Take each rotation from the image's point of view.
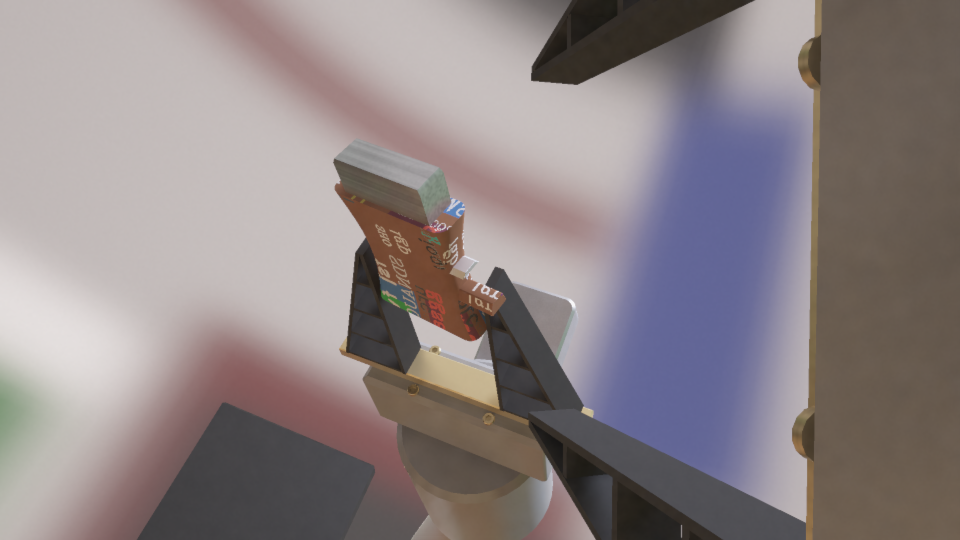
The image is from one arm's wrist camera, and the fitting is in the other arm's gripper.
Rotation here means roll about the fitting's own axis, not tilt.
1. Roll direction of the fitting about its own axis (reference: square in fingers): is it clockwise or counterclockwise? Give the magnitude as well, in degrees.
clockwise, 10 degrees
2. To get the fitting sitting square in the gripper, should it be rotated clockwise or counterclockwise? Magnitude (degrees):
counterclockwise, 10 degrees
